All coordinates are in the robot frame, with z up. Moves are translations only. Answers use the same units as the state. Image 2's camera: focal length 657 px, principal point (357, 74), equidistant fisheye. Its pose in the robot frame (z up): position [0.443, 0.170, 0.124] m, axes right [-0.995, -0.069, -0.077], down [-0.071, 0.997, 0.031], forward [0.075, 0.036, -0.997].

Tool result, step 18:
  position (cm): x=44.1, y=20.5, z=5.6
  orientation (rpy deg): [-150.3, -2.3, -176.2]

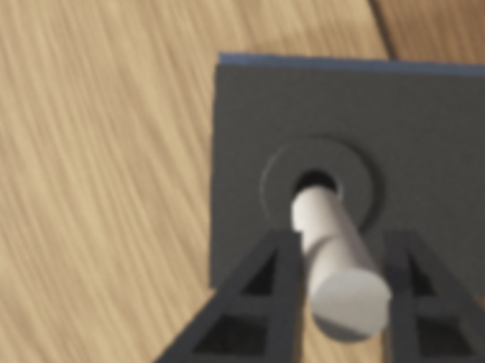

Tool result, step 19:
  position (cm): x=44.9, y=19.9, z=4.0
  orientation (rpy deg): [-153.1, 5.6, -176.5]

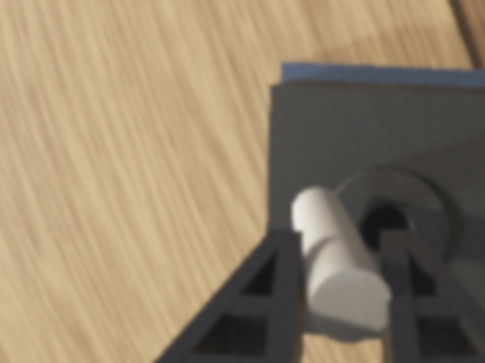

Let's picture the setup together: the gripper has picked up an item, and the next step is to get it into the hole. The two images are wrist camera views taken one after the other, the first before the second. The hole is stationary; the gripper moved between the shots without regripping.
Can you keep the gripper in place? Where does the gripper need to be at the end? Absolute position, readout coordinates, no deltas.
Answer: x=44.9, y=19.9, z=4.0

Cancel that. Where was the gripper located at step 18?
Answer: x=44.1, y=20.5, z=5.6

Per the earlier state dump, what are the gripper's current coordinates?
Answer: x=44.9, y=19.9, z=4.0
